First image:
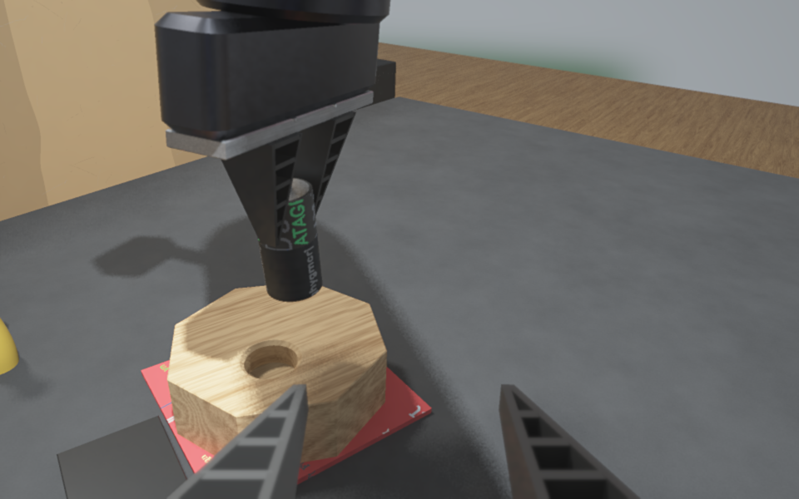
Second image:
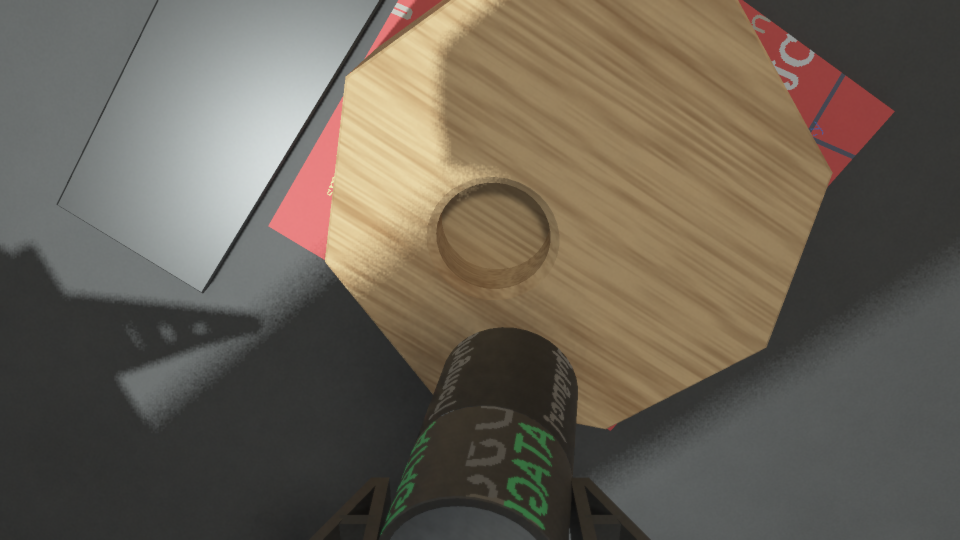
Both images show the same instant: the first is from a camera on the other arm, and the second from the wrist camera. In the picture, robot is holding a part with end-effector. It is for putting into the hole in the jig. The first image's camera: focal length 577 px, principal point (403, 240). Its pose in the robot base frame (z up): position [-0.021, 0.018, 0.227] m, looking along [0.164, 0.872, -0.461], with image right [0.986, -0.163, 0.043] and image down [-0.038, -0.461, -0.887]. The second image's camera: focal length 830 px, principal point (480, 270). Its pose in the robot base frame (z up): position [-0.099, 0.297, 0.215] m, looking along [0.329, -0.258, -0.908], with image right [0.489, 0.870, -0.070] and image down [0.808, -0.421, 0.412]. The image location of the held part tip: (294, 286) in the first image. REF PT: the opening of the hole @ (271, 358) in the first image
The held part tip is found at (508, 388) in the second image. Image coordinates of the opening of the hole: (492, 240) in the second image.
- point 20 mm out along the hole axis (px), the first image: (268, 325)
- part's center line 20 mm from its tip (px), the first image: (289, 249)
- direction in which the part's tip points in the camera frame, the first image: [0.02, 0.86, 0.51]
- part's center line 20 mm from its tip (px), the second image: (495, 449)
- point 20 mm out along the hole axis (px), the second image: (487, 277)
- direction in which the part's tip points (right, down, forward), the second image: [0.14, -0.38, 0.92]
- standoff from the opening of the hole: 43 mm
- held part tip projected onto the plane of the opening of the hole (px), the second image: (515, 290)
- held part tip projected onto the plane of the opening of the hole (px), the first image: (298, 358)
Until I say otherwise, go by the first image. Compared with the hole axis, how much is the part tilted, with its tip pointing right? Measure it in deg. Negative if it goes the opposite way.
4
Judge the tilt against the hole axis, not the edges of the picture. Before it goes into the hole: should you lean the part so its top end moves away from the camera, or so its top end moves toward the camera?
away
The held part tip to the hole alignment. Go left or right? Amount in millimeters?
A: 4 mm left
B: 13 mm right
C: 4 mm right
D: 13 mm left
D
